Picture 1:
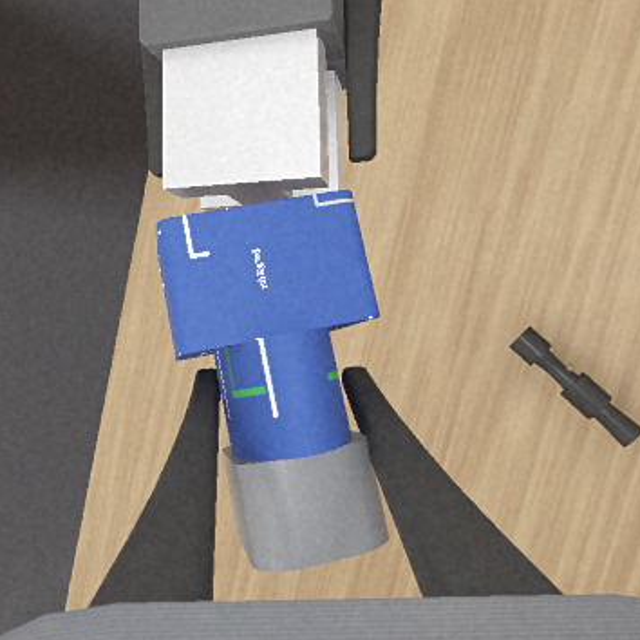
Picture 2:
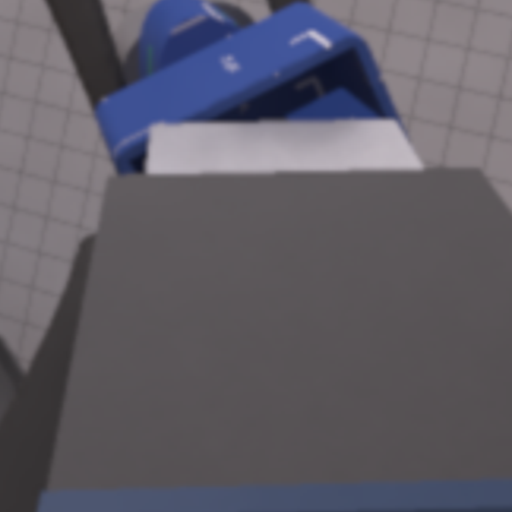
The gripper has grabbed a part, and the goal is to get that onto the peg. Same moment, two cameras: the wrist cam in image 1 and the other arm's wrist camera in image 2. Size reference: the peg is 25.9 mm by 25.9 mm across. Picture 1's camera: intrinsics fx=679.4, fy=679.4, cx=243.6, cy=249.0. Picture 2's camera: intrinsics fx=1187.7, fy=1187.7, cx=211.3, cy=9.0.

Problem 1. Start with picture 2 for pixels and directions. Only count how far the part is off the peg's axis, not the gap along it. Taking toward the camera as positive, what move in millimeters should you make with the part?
-0.7 mm
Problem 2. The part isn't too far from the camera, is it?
No, it isn't.
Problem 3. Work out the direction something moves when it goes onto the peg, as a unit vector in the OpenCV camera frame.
[0.02, 0.20, -0.98]
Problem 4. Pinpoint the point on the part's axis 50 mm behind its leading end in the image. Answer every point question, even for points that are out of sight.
[203, 97]
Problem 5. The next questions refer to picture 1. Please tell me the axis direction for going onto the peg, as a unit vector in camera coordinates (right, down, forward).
[-0.01, -0.99, 0.13]
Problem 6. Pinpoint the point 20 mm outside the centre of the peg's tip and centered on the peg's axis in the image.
[262, 313]
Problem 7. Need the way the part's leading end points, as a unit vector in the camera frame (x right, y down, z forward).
[-0.19, -0.97, 0.17]
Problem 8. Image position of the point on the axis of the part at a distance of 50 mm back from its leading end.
[304, 524]
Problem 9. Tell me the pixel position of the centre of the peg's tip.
[260, 198]
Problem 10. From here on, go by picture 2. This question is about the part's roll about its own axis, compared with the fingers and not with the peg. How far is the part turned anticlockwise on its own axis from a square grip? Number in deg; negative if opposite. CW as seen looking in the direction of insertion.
-6
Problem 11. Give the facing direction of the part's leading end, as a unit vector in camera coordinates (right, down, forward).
[0.21, 0.18, -0.96]
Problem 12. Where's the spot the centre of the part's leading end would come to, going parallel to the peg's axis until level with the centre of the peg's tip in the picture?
[296, 226]
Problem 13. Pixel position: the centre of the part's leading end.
[292, 209]
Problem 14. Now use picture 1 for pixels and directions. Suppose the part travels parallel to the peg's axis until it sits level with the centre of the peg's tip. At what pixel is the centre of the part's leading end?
[245, 198]
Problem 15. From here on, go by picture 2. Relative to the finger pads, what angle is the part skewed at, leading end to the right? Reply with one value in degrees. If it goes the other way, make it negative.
10
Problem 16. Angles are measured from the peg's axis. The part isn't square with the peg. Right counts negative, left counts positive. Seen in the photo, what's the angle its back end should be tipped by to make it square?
-11°
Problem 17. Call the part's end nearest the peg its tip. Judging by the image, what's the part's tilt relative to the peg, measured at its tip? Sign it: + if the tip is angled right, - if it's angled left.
11°
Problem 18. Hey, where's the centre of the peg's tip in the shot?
[273, 237]
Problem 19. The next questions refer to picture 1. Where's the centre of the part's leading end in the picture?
[245, 225]
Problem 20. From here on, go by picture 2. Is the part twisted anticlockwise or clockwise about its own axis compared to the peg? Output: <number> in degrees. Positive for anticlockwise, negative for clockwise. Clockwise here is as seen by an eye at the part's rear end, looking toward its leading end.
-24
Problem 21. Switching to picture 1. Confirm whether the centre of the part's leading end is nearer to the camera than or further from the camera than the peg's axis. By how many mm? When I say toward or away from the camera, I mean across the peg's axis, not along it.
nearer, 0.5 mm
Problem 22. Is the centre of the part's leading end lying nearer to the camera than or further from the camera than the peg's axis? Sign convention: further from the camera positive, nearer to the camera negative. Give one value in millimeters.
-0.5
